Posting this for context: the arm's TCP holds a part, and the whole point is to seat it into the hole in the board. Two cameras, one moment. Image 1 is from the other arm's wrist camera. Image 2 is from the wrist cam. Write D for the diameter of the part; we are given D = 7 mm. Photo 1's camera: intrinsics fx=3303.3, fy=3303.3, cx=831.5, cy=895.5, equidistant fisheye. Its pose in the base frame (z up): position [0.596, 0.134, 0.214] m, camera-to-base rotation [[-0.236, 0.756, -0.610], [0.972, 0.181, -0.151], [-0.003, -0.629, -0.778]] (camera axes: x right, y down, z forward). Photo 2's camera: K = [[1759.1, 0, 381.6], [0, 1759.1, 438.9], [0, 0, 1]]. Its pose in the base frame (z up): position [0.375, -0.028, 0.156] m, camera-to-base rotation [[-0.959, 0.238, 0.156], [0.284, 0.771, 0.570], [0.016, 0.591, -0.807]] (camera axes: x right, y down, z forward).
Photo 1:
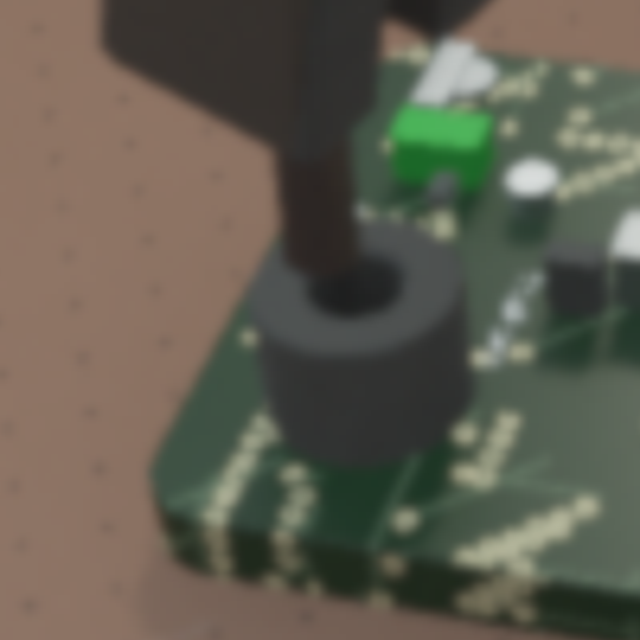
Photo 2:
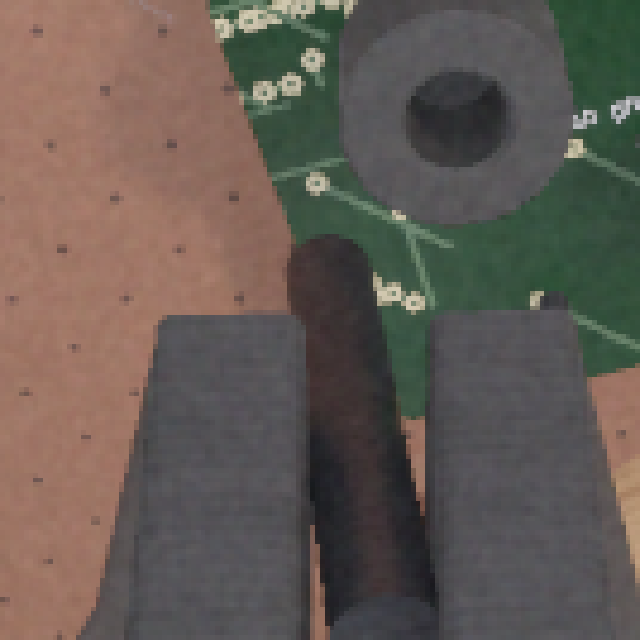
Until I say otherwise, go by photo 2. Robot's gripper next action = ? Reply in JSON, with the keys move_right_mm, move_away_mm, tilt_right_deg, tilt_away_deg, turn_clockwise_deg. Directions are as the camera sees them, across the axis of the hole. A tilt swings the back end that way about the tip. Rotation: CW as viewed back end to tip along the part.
{"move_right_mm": 11.0, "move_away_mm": -5.7, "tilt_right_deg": -5, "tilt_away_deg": 1, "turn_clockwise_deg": 0}
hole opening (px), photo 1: (355, 282)
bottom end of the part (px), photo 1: (322, 253)
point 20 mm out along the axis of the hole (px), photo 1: (331, 107)
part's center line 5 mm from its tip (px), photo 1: (317, 205)
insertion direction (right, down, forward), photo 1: [0.00, 0.63, 0.78]
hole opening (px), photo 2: (456, 124)
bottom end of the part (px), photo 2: (328, 273)
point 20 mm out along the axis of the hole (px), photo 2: (470, 243)
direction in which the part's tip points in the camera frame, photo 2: [-0.10, -0.57, 0.82]
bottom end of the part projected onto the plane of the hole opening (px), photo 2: (329, 190)
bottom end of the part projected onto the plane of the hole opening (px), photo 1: (339, 374)
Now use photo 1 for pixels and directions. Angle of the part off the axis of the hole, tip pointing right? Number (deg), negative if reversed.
-2
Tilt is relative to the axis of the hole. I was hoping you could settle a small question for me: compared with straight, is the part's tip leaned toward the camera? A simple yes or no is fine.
Yes
